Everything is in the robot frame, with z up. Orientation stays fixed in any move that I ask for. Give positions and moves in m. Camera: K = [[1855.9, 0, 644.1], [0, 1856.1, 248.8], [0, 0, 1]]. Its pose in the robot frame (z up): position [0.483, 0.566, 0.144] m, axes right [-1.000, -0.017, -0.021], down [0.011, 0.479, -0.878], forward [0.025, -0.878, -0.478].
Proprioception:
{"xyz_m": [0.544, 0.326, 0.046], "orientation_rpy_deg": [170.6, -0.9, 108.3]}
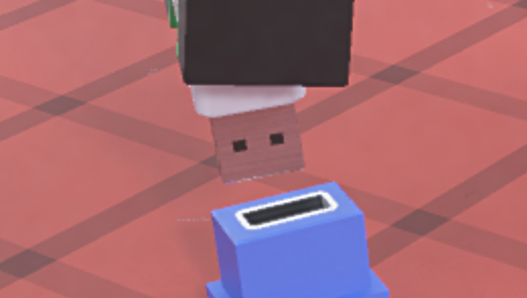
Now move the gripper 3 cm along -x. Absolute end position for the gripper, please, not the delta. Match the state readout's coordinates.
[0.514, 0.326, 0.046]
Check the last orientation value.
[170.6, -0.9, 108.3]
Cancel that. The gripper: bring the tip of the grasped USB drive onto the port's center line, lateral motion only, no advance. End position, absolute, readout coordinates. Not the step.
[0.542, 0.325, 0.046]
